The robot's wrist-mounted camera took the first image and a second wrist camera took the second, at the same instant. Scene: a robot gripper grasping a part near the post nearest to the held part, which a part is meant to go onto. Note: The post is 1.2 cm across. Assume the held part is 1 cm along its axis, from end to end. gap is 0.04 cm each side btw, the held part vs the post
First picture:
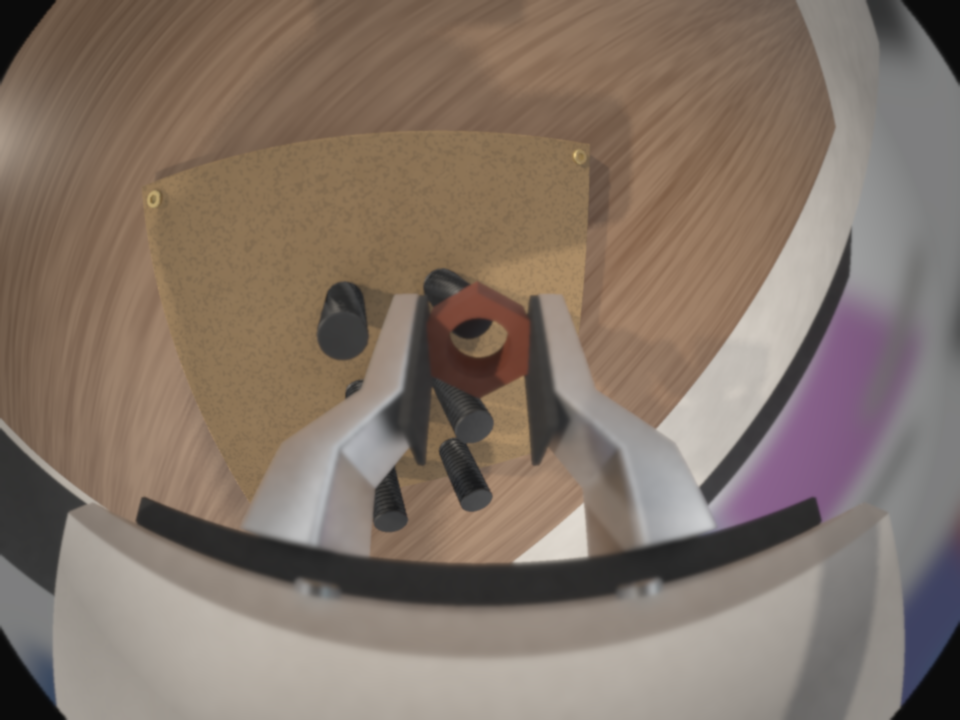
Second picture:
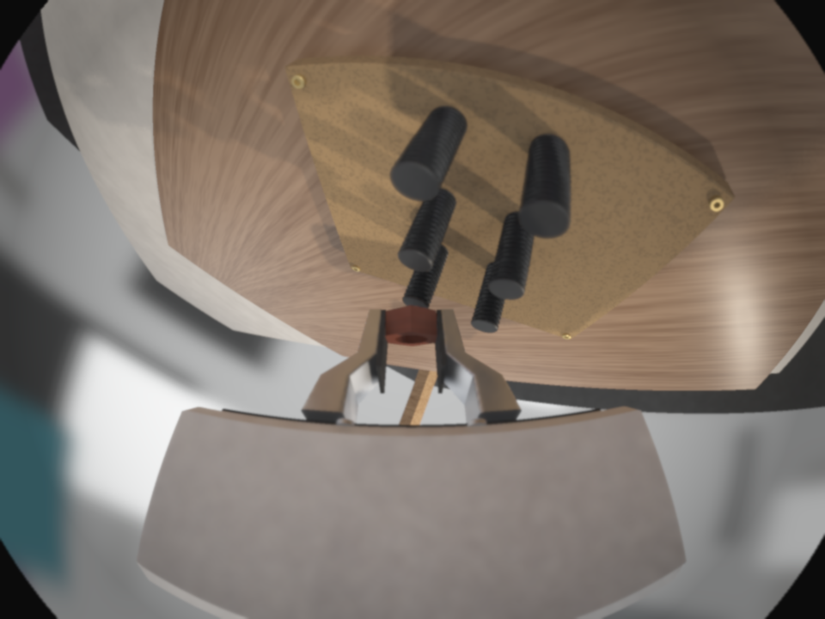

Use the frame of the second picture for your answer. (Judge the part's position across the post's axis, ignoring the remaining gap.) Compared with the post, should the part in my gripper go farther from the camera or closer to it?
It should go farther from the camera.
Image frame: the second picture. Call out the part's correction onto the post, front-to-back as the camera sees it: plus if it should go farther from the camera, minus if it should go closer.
+1.3 mm
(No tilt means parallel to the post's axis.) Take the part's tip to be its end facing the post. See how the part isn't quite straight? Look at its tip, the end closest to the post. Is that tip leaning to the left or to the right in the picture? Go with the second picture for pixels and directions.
Left
